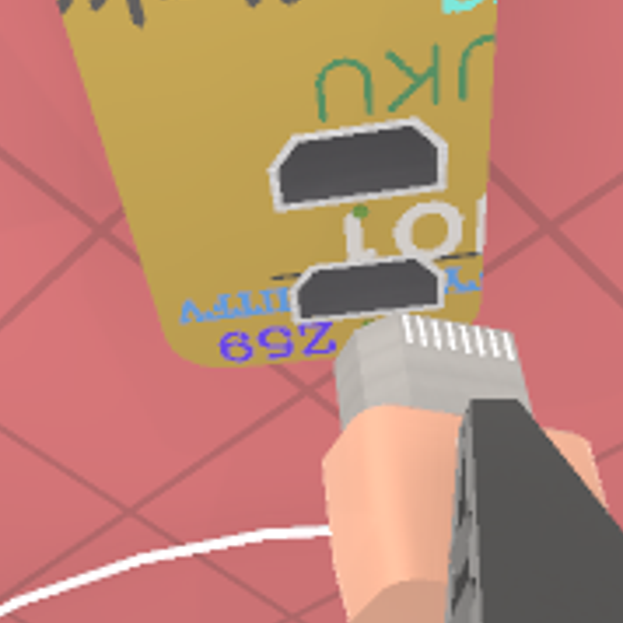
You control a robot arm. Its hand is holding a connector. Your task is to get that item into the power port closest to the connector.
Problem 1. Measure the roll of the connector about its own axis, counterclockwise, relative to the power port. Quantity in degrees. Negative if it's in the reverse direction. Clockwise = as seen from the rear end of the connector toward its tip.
-27

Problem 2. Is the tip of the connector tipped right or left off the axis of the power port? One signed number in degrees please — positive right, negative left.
-2
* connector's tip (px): (432, 347)
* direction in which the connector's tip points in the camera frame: [0.02, -0.82, 0.57]
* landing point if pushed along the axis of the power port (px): (405, 161)
